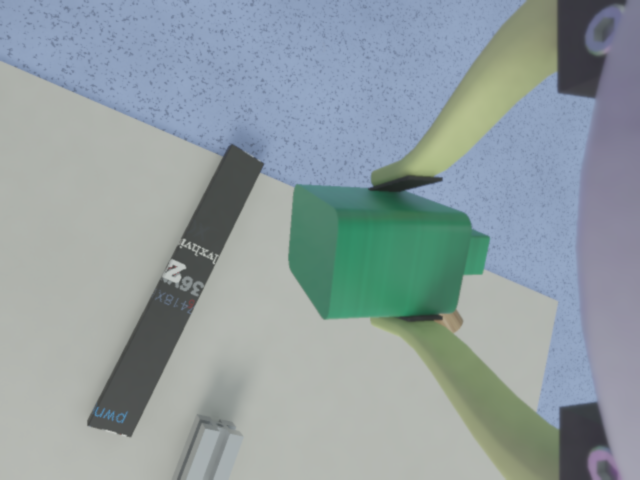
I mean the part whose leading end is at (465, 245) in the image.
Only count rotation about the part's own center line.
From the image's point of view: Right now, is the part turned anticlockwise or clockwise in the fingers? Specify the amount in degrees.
clockwise, 17.1°
